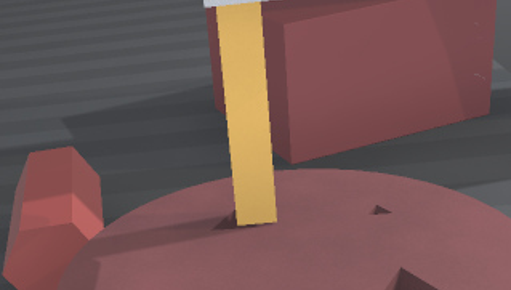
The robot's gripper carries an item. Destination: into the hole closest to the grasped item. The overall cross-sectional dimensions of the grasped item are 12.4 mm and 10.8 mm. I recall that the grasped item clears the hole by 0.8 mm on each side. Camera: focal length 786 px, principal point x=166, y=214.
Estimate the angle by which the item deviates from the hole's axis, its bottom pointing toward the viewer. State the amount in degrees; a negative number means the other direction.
3
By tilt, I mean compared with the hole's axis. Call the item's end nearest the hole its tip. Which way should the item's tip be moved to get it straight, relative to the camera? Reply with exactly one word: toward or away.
away
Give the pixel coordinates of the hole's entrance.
x=234, y=222
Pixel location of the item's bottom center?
x=256, y=218
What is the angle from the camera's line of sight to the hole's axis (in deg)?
62 deg
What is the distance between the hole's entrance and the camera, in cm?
25.2 cm
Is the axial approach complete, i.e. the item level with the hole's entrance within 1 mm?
Yes
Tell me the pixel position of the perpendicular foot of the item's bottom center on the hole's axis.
x=234, y=220
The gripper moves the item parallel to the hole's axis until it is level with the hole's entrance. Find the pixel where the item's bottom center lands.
x=256, y=220
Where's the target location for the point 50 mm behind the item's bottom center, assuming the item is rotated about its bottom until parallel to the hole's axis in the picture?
x=244, y=66
